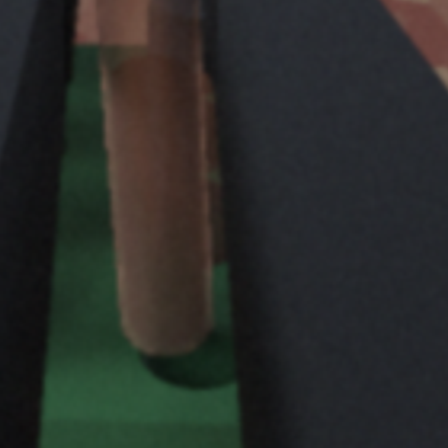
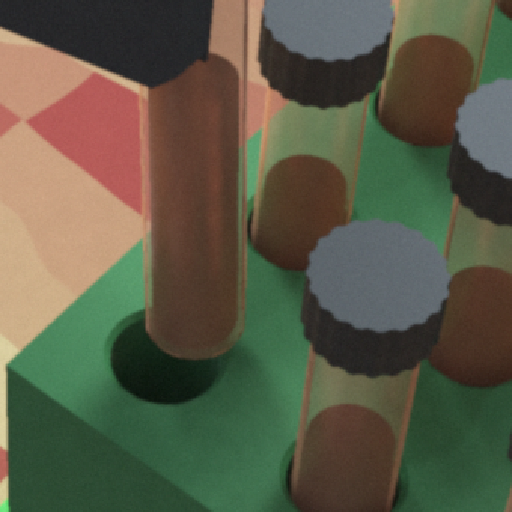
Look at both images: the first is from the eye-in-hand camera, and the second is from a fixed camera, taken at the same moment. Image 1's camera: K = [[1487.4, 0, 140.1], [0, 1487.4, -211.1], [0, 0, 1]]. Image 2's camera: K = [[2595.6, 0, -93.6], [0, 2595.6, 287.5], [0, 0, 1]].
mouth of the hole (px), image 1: (195, 353)
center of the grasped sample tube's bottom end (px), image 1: (167, 325)
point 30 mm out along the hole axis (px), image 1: (207, 126)
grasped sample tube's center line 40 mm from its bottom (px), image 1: (149, 42)
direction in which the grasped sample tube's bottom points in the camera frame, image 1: [0.06, 0.92, 0.39]
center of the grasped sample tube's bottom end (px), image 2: (195, 328)
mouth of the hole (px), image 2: (165, 355)
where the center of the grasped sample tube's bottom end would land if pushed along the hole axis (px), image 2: (194, 343)
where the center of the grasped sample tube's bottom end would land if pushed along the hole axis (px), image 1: (167, 345)

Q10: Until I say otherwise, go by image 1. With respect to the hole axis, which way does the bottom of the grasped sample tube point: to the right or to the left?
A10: right

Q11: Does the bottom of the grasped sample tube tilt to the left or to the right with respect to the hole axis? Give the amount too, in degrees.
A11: right, 5 degrees

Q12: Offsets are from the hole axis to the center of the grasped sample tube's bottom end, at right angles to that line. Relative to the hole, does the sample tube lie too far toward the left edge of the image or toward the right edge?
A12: It lies too far toward the left edge.

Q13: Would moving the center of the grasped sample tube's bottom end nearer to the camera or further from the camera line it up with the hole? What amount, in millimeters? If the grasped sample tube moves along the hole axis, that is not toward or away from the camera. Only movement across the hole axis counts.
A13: nearer, 1.1 mm

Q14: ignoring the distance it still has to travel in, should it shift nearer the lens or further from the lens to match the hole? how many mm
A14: nearer the lens, 1.1 mm

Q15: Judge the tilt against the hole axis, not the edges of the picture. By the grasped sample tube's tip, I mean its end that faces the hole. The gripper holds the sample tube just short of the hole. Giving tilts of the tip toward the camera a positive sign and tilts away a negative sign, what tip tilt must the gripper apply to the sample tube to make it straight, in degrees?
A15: +8°

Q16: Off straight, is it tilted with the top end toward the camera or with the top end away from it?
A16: Top toward

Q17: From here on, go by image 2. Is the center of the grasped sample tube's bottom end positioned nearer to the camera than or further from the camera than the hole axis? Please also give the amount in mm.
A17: further, 2.0 mm

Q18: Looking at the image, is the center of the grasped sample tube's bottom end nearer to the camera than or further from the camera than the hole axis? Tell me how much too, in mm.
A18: further, 2.0 mm
